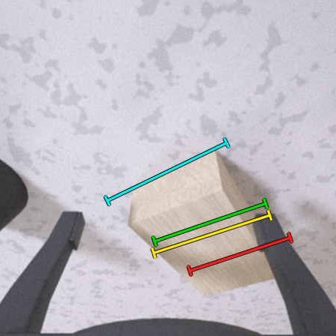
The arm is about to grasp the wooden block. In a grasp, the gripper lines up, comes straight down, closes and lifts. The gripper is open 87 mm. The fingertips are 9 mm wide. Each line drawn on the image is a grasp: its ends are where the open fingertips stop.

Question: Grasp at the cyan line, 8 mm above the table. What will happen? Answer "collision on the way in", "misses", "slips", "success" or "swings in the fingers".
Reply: slips
